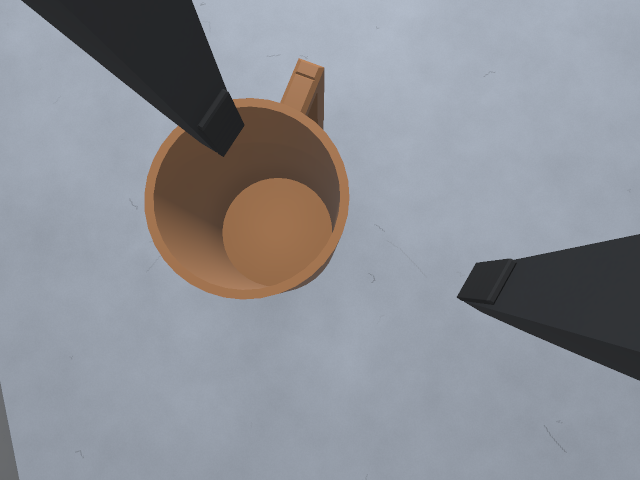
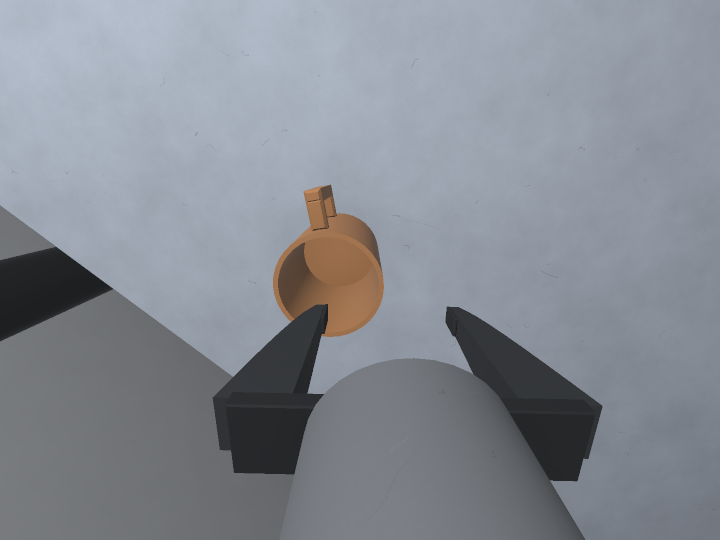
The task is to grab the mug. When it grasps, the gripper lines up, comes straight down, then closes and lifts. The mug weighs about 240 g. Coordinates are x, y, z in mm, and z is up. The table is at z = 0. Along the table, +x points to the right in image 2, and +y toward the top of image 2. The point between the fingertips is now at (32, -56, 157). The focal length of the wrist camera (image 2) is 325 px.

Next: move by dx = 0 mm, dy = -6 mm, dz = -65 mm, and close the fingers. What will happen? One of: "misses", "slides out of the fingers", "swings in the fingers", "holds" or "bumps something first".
holds
